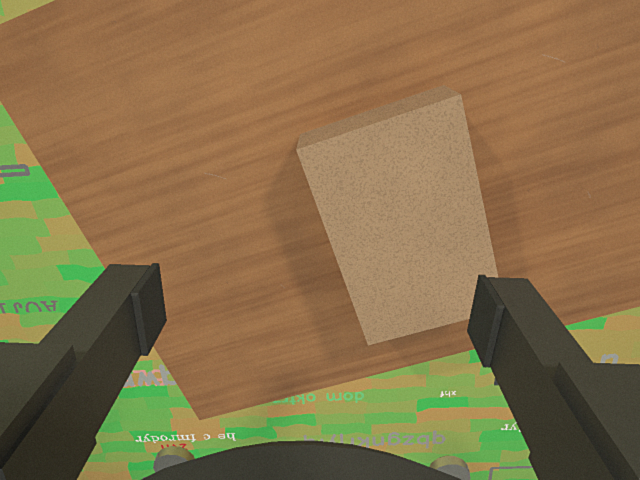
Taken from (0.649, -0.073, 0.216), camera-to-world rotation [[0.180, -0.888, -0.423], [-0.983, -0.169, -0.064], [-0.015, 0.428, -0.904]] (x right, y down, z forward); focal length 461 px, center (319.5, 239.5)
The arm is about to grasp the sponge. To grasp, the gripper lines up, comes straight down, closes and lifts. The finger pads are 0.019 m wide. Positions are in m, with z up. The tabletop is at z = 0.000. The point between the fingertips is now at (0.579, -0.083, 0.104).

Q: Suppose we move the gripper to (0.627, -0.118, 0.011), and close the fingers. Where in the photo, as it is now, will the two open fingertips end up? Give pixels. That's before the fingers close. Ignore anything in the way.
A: (318, 96) and (523, 103)

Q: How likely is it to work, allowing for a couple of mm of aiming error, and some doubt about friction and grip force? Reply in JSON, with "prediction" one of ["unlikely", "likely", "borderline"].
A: {"prediction": "unlikely"}

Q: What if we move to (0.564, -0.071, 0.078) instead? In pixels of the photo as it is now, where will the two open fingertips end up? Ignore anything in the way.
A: (150, 283) and (403, 292)

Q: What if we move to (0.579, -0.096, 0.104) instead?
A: (207, 299) and (514, 310)

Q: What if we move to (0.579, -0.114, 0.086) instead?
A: (275, 277) and (545, 287)

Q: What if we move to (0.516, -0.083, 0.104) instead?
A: (156, 446) and (413, 455)
